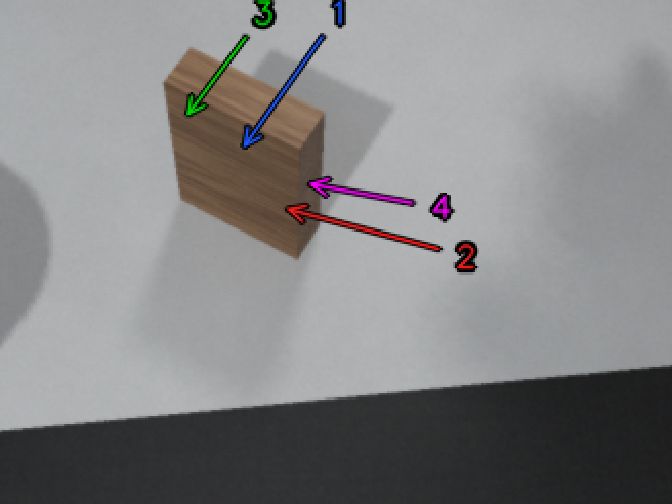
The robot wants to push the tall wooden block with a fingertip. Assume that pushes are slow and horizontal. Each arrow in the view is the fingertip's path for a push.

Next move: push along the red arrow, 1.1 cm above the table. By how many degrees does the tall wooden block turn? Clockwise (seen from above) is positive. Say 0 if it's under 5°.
0
